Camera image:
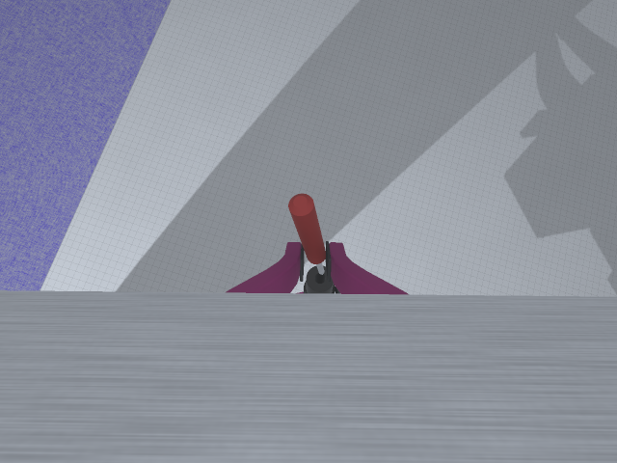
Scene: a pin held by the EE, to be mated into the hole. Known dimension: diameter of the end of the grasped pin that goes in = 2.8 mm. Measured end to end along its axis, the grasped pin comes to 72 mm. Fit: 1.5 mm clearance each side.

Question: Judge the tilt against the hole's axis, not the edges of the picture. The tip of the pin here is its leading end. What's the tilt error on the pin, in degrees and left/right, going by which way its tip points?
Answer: 8° right

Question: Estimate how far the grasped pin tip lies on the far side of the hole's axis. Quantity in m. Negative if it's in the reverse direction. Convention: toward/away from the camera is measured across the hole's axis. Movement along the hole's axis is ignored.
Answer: -0.001

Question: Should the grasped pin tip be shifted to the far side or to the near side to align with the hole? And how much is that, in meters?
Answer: 0.001 m to the far side
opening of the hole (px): (320, 278)
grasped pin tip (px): (322, 274)
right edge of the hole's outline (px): (325, 278)
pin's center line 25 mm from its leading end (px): (316, 255)
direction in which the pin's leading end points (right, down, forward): [0.13, 0.43, 0.89]
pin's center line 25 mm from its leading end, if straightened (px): (324, 255)
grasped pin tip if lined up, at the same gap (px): (320, 273)
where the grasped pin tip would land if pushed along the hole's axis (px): (321, 279)
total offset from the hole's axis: 0.001 m
